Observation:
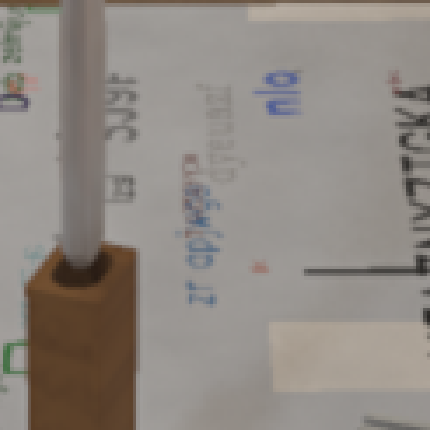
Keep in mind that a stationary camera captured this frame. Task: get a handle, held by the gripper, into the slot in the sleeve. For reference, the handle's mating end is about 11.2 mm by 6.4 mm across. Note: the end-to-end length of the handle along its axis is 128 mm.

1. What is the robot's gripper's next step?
It's lined up and straight, so push it straight in.

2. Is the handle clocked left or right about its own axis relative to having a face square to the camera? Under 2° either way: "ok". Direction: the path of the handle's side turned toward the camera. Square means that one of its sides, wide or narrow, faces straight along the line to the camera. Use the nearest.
Left

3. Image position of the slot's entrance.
(82,268)

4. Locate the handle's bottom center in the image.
(83,258)

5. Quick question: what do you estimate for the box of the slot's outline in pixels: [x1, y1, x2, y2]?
[50, 247, 113, 288]

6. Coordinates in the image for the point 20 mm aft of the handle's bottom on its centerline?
(83,163)

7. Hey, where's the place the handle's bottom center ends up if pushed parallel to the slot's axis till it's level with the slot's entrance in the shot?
(83,268)

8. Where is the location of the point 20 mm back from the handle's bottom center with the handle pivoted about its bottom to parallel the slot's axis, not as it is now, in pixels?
(83,163)
